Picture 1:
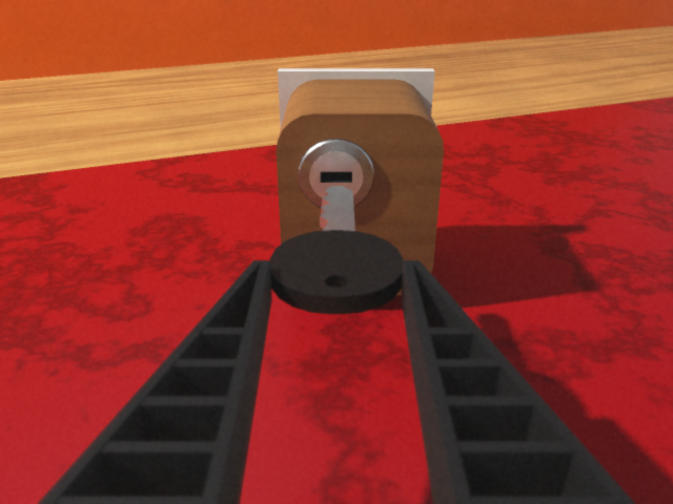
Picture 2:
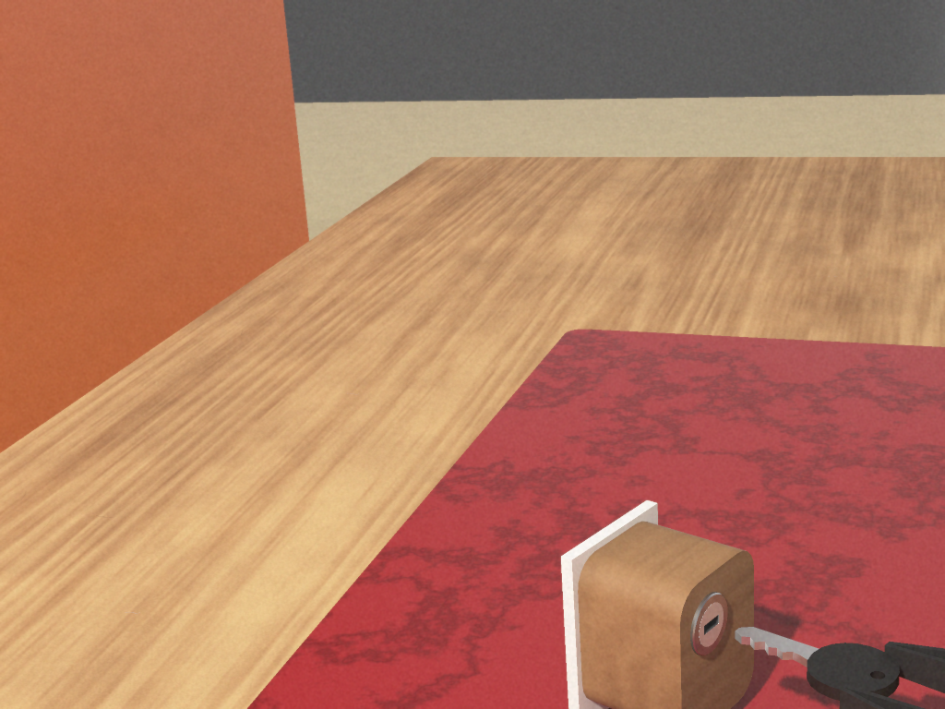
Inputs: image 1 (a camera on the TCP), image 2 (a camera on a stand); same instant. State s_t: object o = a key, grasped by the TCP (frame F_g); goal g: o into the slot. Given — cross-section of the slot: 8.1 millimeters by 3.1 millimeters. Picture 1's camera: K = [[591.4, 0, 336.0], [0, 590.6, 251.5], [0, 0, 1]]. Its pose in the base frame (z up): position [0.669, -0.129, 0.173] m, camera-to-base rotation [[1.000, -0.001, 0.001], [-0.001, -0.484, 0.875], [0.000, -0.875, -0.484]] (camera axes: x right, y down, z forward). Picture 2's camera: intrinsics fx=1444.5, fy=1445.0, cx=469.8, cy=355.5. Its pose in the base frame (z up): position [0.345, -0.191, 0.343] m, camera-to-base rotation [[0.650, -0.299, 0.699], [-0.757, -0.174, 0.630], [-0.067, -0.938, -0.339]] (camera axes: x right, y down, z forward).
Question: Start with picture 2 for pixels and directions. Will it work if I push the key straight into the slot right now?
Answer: Yes. It's lined up and straight, so push it straight in.
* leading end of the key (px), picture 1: (336, 190)
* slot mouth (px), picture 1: (336, 177)
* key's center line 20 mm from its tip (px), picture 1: (336, 227)
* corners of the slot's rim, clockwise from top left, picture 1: (320, 171), (352, 171), (352, 182), (320, 182)
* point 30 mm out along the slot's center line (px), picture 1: (336, 230)
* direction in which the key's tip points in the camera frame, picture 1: [0.00, -0.48, 0.87]
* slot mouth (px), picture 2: (711, 624)
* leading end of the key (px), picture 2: (737, 633)
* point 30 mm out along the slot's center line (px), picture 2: (801, 655)
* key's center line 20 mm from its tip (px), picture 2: (798, 653)
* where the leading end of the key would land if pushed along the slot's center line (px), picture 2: (711, 624)
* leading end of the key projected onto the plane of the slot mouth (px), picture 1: (336, 177)

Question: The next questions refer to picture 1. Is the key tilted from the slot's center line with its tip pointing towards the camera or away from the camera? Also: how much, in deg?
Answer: 0 degrees
